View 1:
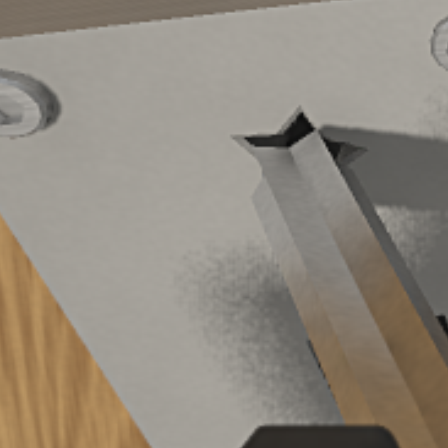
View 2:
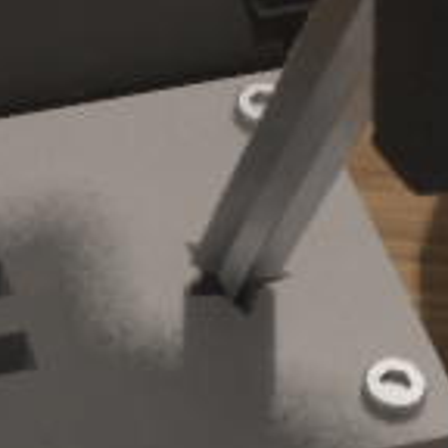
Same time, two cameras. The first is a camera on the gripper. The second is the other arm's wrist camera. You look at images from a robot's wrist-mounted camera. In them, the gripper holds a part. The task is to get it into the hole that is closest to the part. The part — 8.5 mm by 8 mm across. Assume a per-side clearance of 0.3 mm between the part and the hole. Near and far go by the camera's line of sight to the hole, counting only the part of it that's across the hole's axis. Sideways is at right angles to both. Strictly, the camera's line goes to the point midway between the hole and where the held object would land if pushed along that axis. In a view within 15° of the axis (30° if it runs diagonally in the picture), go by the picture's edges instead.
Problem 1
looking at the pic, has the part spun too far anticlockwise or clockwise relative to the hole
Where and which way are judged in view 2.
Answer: clockwise
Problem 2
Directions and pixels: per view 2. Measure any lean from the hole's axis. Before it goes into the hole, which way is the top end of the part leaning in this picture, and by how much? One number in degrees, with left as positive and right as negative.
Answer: -8°
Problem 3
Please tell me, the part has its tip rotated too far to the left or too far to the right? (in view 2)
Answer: Too far to the left.
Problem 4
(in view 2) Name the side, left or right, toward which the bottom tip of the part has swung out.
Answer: left
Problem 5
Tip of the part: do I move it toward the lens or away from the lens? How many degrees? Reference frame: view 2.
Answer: Toward the lens, 20°
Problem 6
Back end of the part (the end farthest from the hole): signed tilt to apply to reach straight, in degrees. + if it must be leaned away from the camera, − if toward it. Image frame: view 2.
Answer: 20°
